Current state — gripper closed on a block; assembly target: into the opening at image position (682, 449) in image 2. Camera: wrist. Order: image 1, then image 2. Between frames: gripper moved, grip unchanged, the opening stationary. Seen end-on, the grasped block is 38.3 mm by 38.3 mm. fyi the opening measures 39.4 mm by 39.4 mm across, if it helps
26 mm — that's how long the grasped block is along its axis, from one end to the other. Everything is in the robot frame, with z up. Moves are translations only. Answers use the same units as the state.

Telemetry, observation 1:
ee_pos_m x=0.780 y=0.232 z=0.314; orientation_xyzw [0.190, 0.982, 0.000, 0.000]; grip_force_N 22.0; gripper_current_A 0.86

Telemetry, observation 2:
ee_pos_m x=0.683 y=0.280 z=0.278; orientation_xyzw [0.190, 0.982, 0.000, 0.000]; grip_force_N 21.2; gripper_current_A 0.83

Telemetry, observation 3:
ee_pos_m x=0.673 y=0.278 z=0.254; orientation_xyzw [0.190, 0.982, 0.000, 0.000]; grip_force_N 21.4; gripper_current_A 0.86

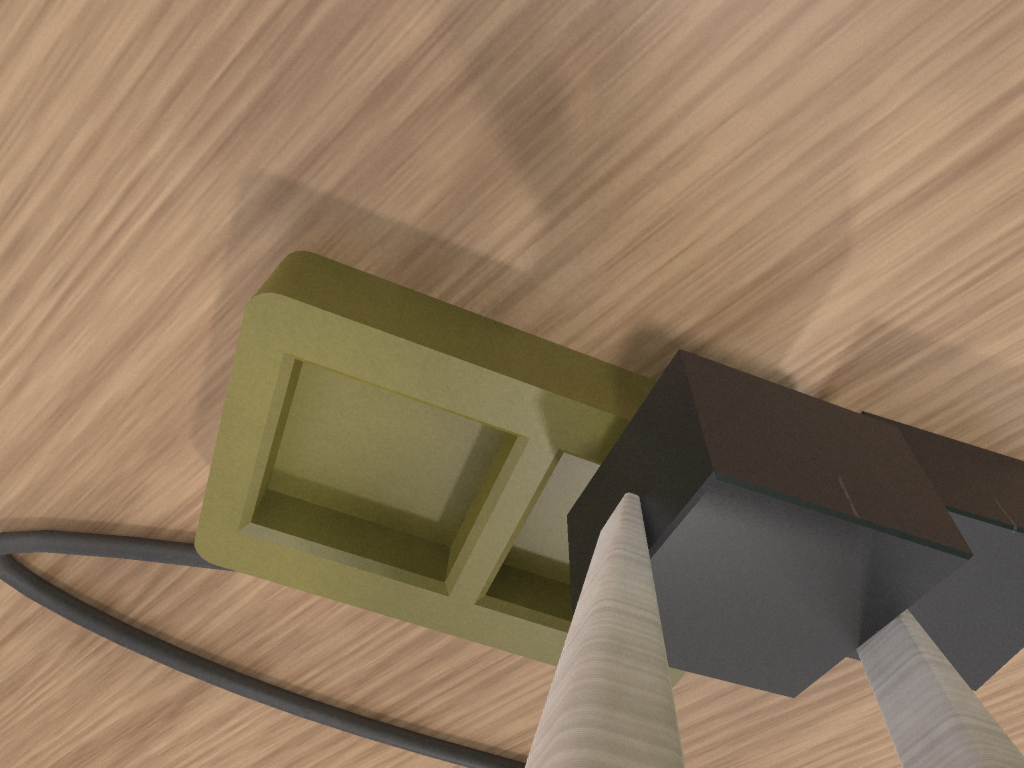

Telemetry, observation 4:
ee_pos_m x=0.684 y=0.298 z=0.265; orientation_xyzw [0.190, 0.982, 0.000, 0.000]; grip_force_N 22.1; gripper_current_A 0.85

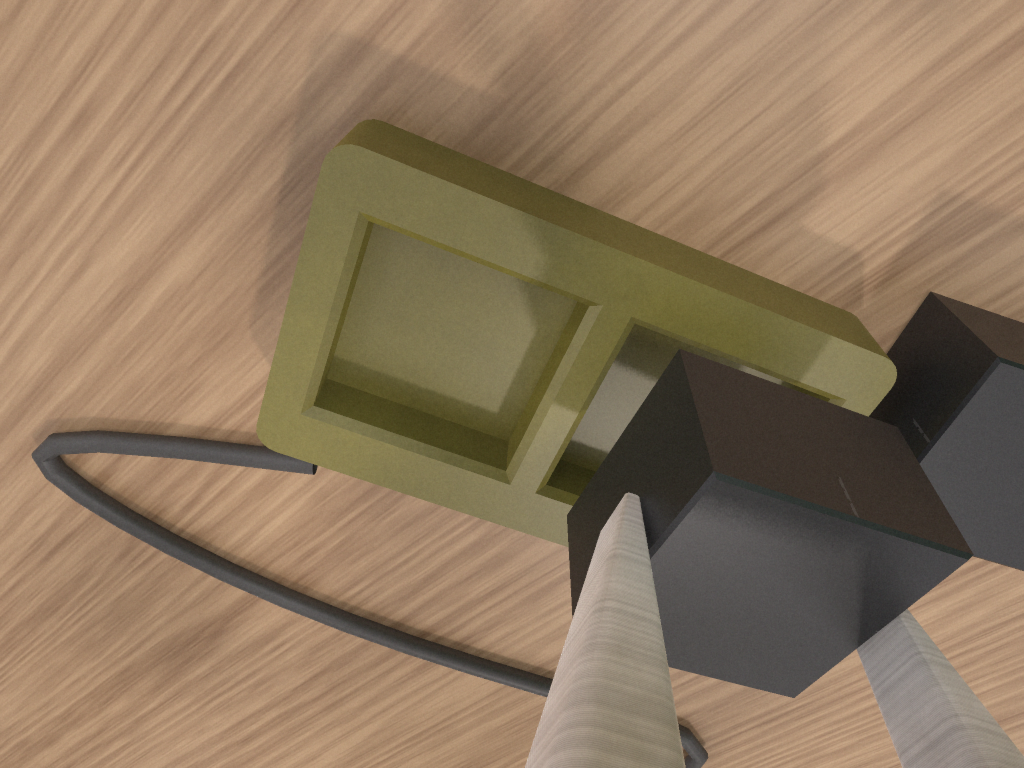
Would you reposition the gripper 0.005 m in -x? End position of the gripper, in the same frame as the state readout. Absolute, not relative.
x=0.679 y=0.298 z=0.265
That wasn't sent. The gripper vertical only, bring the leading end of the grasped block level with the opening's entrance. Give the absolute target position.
x=0.684 y=0.298 z=0.248
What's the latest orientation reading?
[0.190, 0.982, 0.000, 0.000]
